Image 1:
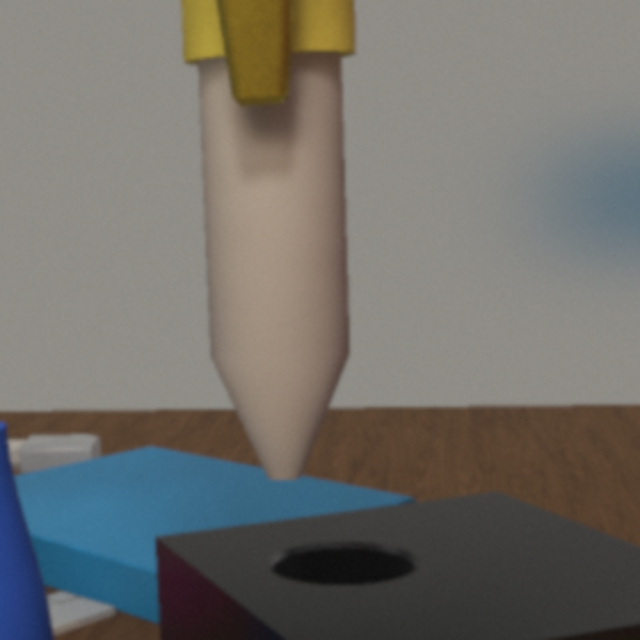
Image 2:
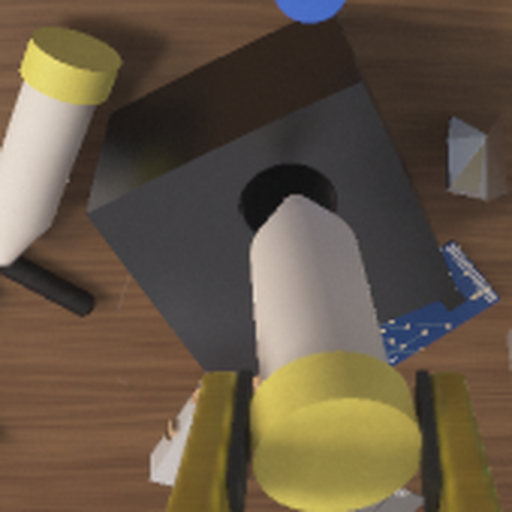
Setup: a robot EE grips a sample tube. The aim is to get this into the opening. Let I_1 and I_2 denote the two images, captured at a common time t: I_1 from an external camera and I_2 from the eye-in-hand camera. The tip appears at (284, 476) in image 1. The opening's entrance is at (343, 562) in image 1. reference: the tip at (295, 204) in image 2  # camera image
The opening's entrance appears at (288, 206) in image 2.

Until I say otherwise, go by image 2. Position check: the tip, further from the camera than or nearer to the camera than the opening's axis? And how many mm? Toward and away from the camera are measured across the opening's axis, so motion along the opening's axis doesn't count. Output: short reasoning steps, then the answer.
Image 2: tip at (295, 204), opening at (288, 206)
Image 1: tip at (284, 476), opening at (343, 562)
Let g be the gap along the axis, d the offset away from image 2's camera, and s the offset to the right in image 2
s ≈ 1.9 mm
In image 2 it looks -0.2 mm out along the axis: 0.52 g + 0.86 d - 0.01 s = -0.2
In image 1 it looks 14.1 mm out along the axis: 0.96 g + 0.03 d + 0.28 s = 14.1
Solving: g = 14.4 mm, d = -8.9 mm
=> 8.9 mm nearer
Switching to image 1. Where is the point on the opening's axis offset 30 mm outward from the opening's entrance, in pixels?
(337, 382)
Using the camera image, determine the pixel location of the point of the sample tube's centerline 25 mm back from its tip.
(279, 325)
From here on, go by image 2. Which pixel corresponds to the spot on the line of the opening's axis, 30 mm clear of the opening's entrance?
(298, 276)
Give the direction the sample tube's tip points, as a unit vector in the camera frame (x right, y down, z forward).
[-0.12, -0.65, 0.75]
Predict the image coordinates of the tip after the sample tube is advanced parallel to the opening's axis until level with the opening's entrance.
(290, 174)
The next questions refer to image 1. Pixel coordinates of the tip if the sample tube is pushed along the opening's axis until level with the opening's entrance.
(287, 561)
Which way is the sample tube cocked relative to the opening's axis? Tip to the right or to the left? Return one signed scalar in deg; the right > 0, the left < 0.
0
